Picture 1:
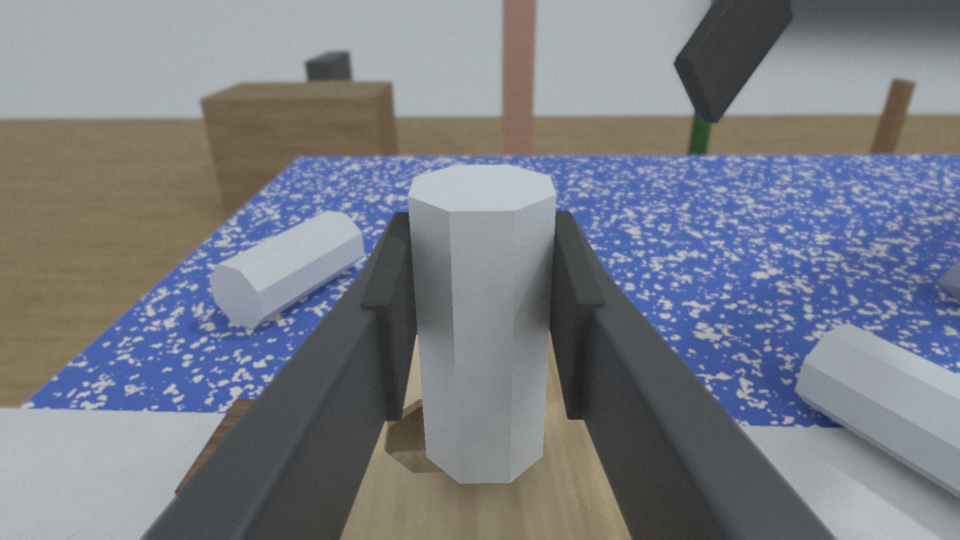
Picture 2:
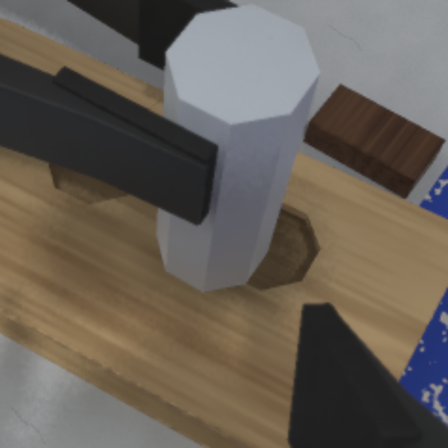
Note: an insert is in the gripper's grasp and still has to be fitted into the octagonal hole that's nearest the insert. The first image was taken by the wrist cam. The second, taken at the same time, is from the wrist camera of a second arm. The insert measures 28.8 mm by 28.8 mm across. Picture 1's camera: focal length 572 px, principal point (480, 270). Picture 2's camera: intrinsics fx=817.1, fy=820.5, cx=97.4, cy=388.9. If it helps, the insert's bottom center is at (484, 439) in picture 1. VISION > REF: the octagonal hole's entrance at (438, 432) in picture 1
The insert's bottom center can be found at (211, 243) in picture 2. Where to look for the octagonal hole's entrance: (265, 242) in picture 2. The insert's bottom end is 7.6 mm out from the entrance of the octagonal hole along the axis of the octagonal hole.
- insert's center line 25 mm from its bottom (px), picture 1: (483, 359)
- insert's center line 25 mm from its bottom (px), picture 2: (220, 189)
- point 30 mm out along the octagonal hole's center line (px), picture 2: (283, 179)
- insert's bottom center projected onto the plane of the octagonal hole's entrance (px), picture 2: (209, 257)
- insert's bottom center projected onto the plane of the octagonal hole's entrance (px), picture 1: (484, 461)
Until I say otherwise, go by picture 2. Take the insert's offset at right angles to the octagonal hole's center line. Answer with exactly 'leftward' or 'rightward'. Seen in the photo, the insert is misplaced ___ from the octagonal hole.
leftward
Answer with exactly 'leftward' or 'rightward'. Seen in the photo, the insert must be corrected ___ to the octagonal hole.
rightward
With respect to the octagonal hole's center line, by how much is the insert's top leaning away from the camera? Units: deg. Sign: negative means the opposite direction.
0
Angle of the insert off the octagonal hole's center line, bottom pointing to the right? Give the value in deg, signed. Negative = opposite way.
0
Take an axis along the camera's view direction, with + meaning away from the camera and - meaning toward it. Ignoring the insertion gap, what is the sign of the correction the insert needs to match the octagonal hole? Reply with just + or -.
+
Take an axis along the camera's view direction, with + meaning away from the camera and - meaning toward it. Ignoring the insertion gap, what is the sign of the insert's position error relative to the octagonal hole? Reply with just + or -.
-
